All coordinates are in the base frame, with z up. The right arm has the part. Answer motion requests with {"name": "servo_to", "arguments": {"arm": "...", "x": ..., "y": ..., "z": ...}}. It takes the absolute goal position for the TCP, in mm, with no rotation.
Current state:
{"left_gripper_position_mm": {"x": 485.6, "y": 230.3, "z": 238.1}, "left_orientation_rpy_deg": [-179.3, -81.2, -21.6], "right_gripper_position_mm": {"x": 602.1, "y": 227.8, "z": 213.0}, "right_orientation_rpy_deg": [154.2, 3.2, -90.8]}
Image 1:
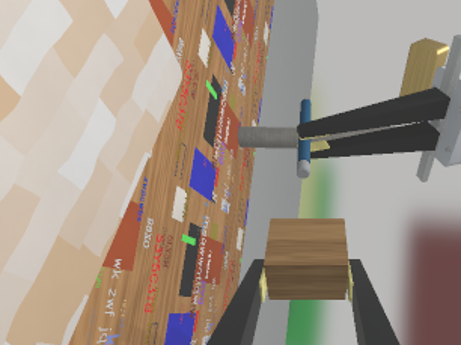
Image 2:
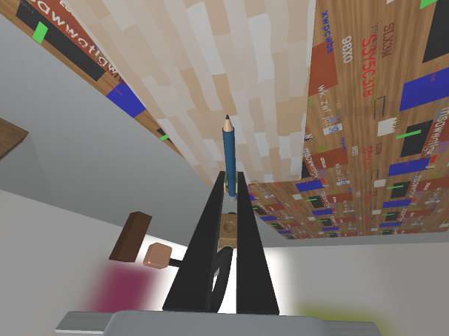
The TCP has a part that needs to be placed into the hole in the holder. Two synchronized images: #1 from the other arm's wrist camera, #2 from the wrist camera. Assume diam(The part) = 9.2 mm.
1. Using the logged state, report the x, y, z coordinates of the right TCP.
{"x": 602.1, "y": 227.8, "z": 213.0}
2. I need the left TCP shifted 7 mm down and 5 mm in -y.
{"name": "servo_to", "arguments": {"arm": "left", "x": 485.6, "y": 225.3, "z": 231.1}}
